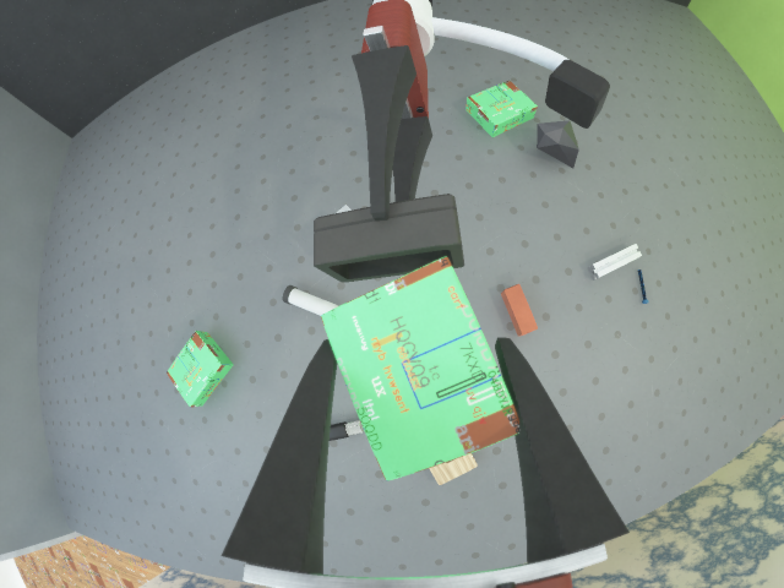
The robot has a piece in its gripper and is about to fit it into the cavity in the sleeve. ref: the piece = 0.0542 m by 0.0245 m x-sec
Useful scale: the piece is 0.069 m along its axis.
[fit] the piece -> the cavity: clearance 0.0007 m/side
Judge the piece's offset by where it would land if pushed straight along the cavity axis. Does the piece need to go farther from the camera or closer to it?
Farther from the camera, by 17 mm.
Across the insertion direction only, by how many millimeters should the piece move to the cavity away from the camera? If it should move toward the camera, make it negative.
+17 mm
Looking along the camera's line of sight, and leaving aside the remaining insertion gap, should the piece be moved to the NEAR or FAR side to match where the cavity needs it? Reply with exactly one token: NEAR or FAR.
FAR
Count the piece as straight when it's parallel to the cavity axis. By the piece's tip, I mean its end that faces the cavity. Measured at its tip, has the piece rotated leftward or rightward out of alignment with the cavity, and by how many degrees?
Leftward, 18.2°
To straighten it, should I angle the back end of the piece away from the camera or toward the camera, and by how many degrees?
Away from the camera, 3.0 degrees
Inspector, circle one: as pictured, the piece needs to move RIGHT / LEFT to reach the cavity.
Right
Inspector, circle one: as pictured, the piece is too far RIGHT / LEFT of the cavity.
Left
